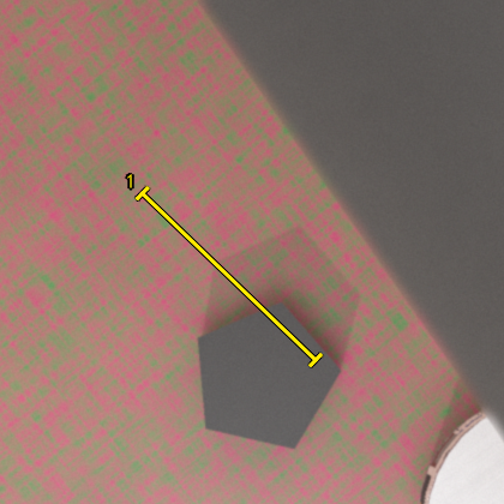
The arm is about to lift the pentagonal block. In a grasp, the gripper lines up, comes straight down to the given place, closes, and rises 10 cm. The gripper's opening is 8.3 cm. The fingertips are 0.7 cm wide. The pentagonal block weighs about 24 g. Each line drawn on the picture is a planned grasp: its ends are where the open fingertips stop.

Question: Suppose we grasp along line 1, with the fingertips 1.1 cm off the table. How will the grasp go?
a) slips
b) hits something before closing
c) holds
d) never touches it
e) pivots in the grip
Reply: b
